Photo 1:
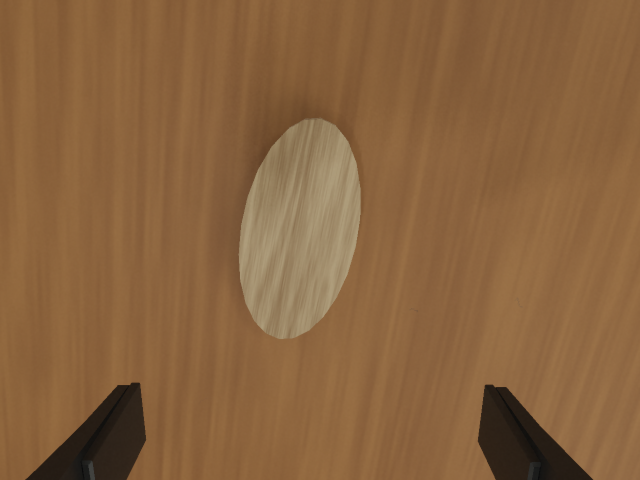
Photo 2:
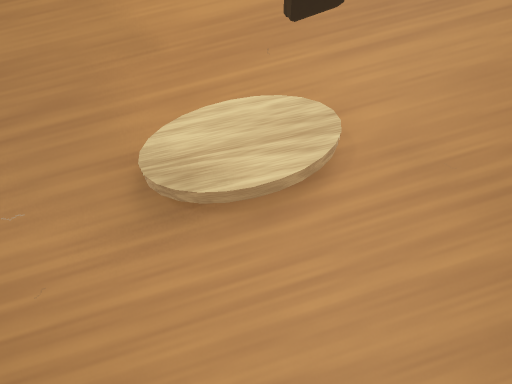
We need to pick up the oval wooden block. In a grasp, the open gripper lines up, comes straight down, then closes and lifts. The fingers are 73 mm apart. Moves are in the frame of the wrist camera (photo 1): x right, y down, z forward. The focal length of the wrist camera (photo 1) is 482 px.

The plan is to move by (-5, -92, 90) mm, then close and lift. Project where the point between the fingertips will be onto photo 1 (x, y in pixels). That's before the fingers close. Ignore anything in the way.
(303, 105)

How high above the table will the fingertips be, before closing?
4 mm

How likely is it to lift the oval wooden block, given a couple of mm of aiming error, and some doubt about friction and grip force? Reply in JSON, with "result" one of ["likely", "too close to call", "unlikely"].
{"result": "unlikely"}

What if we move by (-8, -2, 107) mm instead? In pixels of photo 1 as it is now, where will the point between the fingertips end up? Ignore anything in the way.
(298, 319)

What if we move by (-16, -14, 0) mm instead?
(239, 345)

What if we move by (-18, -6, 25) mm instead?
(248, 355)
